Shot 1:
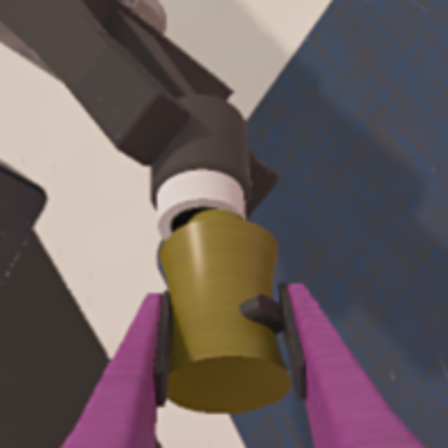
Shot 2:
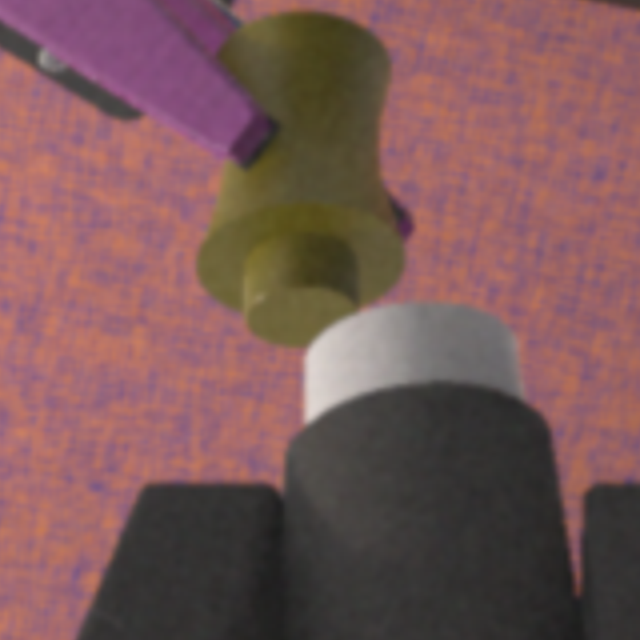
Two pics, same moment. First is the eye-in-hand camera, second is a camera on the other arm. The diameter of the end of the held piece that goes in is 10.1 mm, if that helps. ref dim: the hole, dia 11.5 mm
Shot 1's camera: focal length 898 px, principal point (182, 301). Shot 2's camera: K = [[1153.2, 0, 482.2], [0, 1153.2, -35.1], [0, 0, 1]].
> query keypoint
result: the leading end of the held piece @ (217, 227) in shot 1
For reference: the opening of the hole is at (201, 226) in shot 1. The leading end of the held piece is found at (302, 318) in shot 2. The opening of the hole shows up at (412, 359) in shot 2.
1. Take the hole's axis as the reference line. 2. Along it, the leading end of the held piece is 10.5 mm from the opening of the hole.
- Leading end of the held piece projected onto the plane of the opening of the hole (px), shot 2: (302, 436)
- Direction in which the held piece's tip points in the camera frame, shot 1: [-0.02, -0.85, 0.53]
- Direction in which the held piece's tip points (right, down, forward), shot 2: [0.11, 0.67, -0.74]
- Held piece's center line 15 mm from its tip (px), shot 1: (221, 306)
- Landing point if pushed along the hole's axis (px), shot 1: (214, 176)
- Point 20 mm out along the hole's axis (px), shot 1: (205, 321)
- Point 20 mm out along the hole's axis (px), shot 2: (396, 148)
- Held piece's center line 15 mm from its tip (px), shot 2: (302, 179)

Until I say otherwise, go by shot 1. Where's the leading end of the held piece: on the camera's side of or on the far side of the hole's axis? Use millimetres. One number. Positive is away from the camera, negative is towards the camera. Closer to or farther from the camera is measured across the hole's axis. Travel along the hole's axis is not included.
-13.5

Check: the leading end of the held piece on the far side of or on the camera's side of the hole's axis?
Camera's side
